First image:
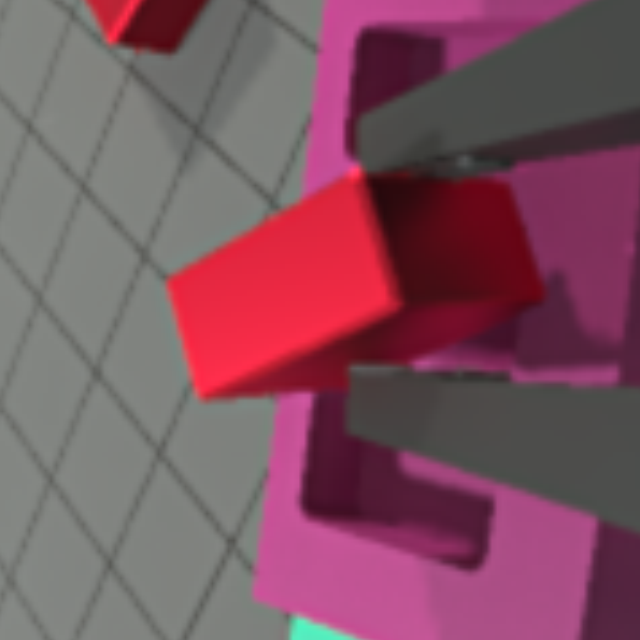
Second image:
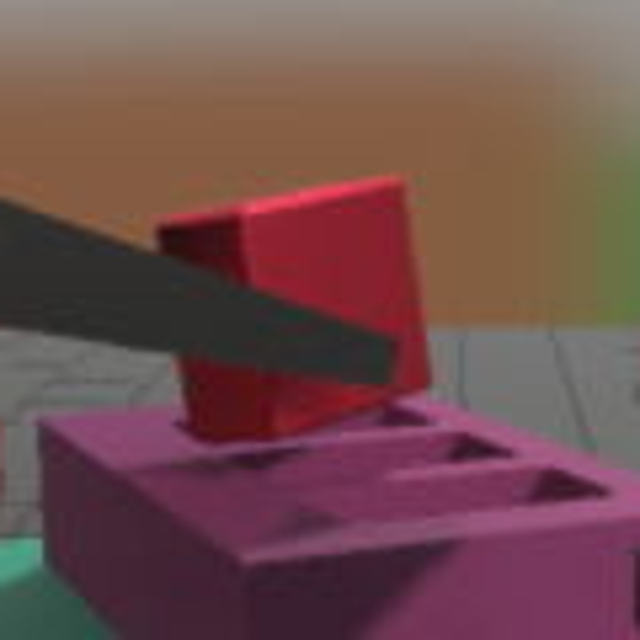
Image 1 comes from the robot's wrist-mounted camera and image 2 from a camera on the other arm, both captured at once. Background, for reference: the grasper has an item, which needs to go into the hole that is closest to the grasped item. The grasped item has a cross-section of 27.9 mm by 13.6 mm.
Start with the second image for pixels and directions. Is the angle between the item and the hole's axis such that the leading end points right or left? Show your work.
Leading end at [315, 415]
20 mm back along its center line: [287, 238]
If it were straight, that would be at [313, 236]
The difference has a component of 26.1 px left
At about 9.09 px/mm, that's 26.1 / 9.09 = 2.9 mm
Its tail end leans asin(2.9 / 20) = 8° that way, so its leading end points right
Answer: Right
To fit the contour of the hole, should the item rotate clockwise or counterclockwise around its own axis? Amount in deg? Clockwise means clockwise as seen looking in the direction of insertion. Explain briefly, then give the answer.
Across its leading end, its midline runs from [276, 416] to [357, 414]
Matched to the hole, that would run from [296, 410] to [336, 420]
So it's rolled about 27° counterclockwise
Answer: 27° clockwise
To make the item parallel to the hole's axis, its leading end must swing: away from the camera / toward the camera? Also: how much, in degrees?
1° away
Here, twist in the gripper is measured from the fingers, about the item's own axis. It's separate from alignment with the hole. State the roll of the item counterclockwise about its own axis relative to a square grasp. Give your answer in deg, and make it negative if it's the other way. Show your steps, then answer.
Across its leading end, its midline runs from [276, 416] to [357, 414]
Square in the fingers, that would run from [291, 411] to [341, 419]
So it's rolled about 21° counterclockwise
Answer: +21
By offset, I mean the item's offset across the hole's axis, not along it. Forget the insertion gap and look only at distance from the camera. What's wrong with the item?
Too close to the camera.
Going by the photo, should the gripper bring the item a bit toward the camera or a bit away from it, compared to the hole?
A bit away from the camera, 2.6 mm.
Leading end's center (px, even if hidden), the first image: [431, 287]
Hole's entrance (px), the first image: [419, 284]
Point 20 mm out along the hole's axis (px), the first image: [282, 269]
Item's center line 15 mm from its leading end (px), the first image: [338, 289]
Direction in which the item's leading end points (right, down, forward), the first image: [0.73, -0.04, 0.68]
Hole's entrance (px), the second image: [373, 454]
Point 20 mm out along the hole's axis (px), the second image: [372, 279]
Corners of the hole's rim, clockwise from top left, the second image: [220, 453], [463, 430], [527, 456], [271, 482]
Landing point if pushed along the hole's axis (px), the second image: [316, 460]
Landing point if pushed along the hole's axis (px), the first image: [464, 290]
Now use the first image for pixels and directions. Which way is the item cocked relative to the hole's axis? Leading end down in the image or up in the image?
Up
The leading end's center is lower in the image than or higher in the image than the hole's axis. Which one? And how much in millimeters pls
0.2 mm lower
